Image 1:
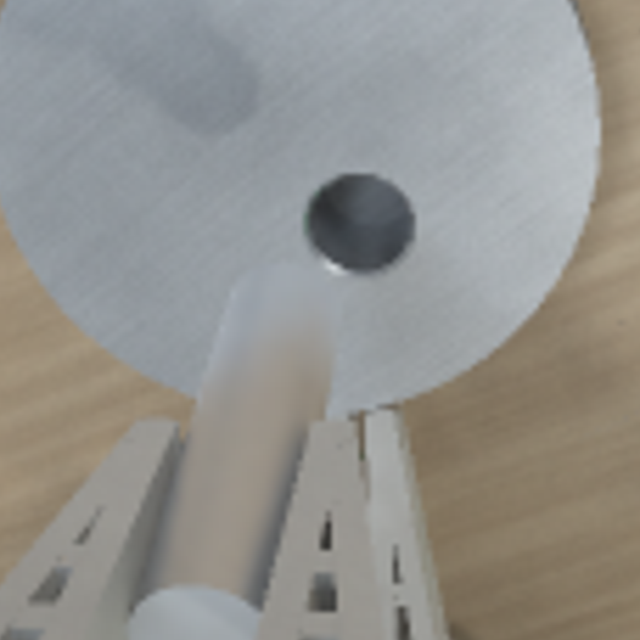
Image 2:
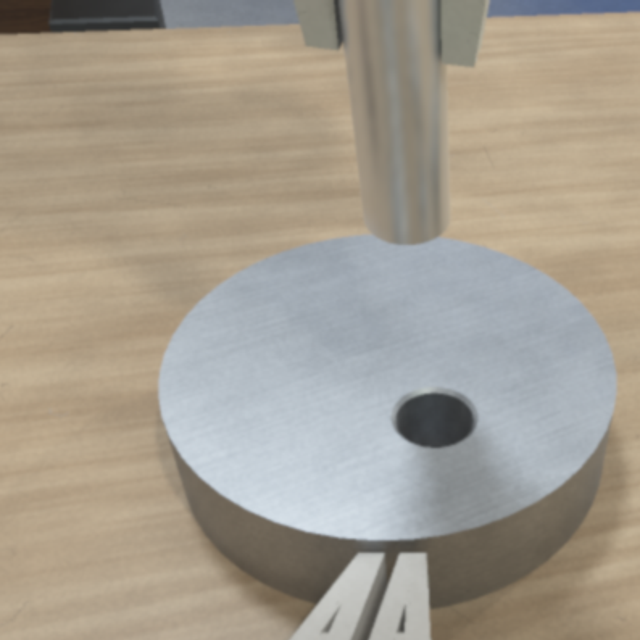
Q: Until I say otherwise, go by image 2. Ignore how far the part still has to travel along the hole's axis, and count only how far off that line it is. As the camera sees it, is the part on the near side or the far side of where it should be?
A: the far side
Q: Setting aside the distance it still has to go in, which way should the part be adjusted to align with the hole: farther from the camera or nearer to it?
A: Nearer
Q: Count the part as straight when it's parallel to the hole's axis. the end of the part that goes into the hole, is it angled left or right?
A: right
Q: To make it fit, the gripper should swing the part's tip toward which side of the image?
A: Left
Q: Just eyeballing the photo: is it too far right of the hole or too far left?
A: It's too far left.
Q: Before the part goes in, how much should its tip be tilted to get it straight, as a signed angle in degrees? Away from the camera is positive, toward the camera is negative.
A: -5.9°
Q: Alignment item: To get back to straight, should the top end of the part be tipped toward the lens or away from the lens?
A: The top end should be tipped 5.9° away from the lens.
